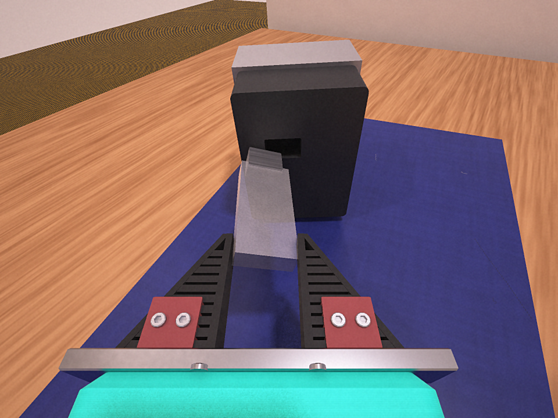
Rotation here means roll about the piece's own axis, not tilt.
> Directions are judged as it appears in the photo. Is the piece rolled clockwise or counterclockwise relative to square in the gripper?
Clockwise
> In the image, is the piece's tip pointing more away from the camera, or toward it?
Away
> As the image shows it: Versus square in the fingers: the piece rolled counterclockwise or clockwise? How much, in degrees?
Clockwise, 15 degrees
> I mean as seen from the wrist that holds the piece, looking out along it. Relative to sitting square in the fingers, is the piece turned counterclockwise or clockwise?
Clockwise
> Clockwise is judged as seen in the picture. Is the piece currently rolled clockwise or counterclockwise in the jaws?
Clockwise
